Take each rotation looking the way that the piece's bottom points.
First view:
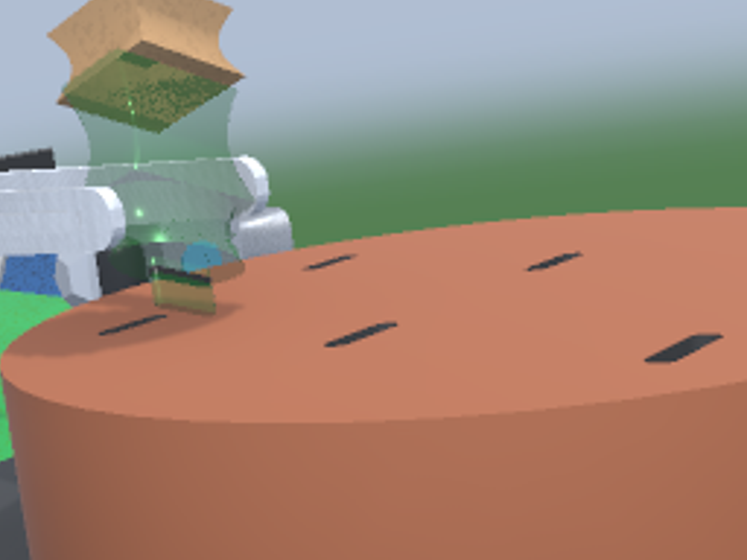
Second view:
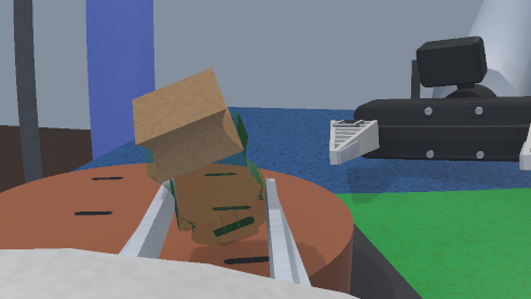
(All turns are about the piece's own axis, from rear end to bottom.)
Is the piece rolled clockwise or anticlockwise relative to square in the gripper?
anticlockwise
